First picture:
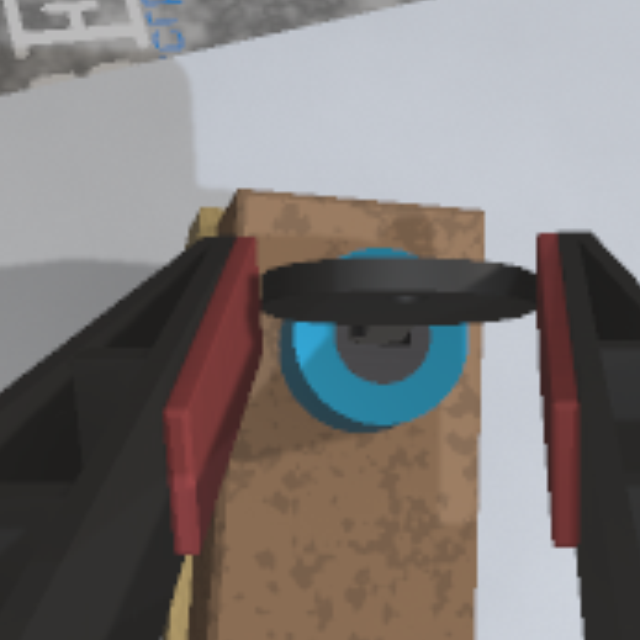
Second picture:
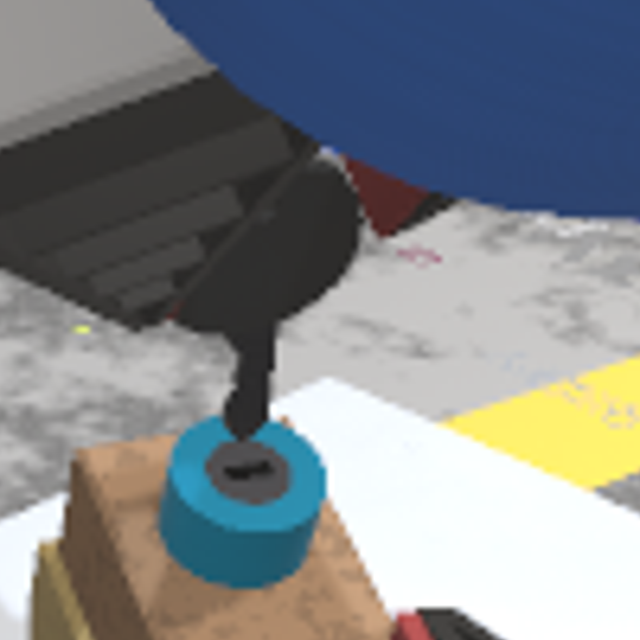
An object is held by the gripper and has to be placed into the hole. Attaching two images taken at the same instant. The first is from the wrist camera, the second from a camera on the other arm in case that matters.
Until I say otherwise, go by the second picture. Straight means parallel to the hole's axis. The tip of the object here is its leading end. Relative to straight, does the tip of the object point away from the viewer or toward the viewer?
away
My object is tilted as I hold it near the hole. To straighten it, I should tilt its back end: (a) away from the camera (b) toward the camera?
a
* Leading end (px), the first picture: (372, 335)
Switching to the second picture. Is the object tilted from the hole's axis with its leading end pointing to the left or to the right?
Right
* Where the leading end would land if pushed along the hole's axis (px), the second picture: (230, 484)
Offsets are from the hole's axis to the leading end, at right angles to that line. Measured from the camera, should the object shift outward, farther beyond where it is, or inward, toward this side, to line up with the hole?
Outward
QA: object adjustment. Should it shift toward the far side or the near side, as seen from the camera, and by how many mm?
Far side, 3 mm
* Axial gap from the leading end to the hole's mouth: 10 mm
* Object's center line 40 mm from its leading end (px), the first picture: (403, 288)
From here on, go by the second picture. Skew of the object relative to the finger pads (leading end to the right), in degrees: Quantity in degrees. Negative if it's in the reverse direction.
-9
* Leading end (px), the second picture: (242, 434)
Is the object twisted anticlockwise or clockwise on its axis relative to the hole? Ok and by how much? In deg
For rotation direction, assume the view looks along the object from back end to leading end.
Anticlockwise, 2°
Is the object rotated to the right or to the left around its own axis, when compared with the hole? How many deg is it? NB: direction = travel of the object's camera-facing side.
Right, 2°
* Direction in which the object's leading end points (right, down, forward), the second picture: [0.02, 0.60, 0.80]
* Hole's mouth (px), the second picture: (249, 471)
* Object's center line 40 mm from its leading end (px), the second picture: (259, 222)
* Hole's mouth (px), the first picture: (382, 335)
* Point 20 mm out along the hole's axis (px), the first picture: (421, 310)
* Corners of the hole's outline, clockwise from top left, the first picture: (356, 323), (410, 326), (409, 346), (355, 343)
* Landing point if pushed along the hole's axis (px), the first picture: (354, 347)
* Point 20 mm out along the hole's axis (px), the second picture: (275, 370)
